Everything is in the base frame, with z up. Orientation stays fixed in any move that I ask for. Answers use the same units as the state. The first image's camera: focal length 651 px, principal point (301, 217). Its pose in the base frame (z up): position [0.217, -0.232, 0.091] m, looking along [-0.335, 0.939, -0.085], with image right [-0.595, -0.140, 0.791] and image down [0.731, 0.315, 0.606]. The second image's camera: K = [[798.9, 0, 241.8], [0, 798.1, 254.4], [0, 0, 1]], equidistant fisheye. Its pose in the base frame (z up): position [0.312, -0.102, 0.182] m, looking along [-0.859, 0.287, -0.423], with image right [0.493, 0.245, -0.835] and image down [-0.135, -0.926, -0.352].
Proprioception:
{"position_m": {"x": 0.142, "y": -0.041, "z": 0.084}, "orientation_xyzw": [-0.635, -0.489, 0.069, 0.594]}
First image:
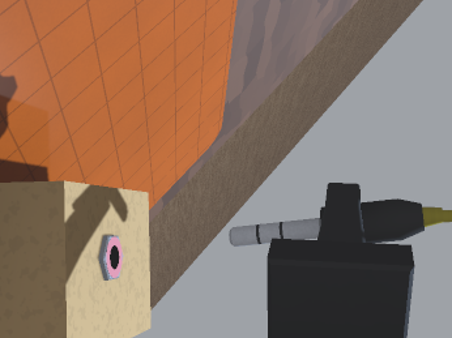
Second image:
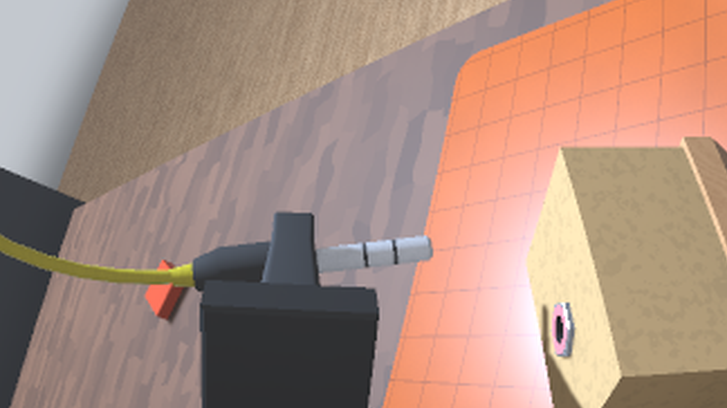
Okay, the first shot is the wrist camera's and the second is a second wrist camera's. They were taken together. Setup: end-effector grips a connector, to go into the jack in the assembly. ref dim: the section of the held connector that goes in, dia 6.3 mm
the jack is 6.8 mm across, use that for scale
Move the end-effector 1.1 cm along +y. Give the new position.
{"x": 0.142, "y": -0.030, "z": 0.084}

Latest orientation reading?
[-0.635, -0.489, 0.069, 0.594]
